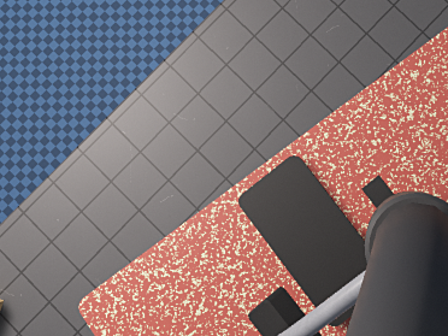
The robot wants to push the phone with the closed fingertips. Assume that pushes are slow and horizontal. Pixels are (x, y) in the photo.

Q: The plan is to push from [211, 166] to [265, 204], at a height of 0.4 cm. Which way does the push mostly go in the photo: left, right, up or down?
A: right

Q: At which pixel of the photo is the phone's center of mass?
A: [314, 239]

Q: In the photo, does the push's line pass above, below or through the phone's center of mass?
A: Through it

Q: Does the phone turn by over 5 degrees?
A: No
